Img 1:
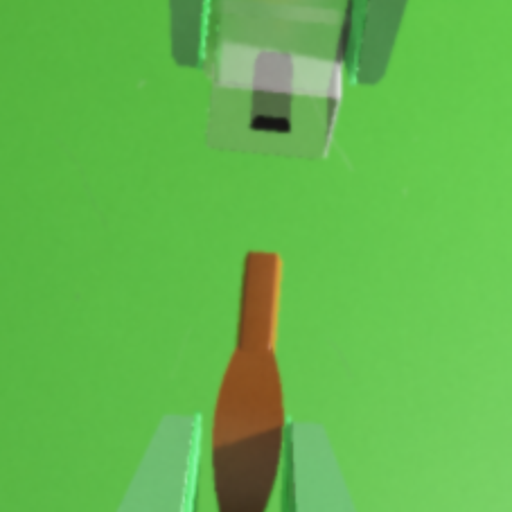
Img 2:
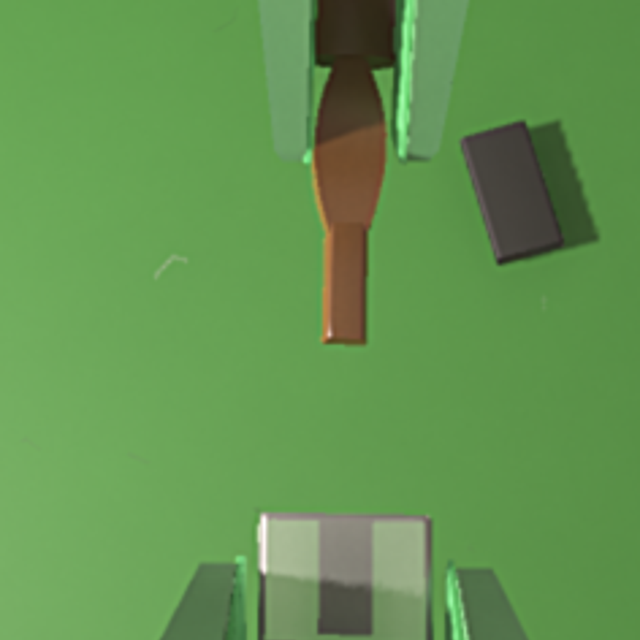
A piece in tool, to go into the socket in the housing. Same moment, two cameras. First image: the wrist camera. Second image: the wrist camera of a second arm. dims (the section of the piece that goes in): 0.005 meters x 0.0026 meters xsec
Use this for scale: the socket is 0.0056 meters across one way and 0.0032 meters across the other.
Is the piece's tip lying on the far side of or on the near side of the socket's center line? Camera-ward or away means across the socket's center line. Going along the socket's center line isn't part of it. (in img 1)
far side

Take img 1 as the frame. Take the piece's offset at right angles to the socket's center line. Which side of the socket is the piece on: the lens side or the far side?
the far side

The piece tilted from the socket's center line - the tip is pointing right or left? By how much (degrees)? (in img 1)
right, 1.4°

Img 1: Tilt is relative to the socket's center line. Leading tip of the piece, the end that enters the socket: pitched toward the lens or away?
Toward the lens

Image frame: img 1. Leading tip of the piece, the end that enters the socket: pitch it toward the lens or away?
Away
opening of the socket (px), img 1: (270, 124)
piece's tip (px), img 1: (262, 255)
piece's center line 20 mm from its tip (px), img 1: (250, 406)
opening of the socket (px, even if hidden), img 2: (345, 517)
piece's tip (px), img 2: (345, 341)
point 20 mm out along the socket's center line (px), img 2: (346, 328)
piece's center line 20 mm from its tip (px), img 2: (348, 176)
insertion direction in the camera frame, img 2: [-0.02, 0.97, -0.26]
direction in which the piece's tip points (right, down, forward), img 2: [-0.04, 0.92, -0.38]
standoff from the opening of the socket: 19 mm
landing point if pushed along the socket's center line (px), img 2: (344, 519)
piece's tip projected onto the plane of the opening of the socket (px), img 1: (269, 138)

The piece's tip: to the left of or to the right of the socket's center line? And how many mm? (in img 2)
0 mm

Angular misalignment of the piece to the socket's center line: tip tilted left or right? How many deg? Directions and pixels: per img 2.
left, 0.8°
